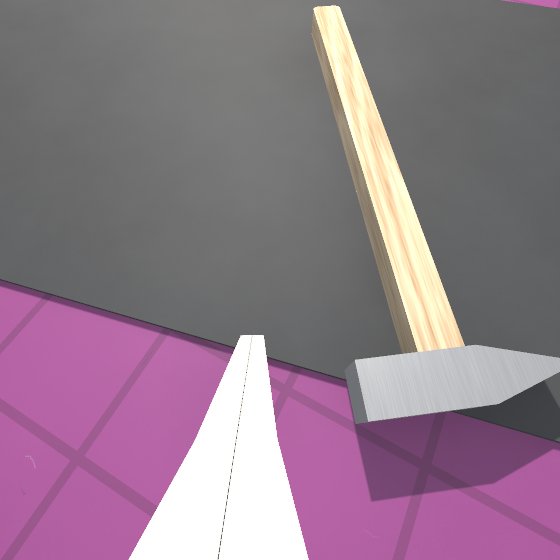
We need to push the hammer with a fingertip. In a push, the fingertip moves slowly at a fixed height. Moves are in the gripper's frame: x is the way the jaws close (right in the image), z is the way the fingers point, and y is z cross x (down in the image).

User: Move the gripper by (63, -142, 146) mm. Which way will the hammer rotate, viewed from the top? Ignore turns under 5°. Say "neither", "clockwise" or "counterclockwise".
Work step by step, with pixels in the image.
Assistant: The push goes from (253, 349) to (353, 44).
In the image, it goes mostly up.
The center of mass is at (421, 327).
The push's line passes left of the center of mass.
Pushing up, left of the center of mass, turns it clockwise.
Answer: clockwise

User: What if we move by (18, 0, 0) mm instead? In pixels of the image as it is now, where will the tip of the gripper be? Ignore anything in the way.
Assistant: (298, 348)
